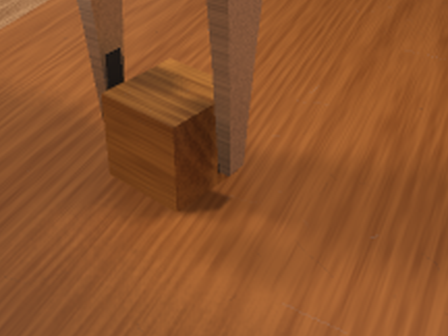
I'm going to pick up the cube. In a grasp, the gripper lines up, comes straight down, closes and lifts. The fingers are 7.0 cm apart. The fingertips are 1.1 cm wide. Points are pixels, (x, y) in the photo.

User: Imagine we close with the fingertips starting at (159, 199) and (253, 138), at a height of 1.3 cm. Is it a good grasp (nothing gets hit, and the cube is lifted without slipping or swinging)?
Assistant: Yes.
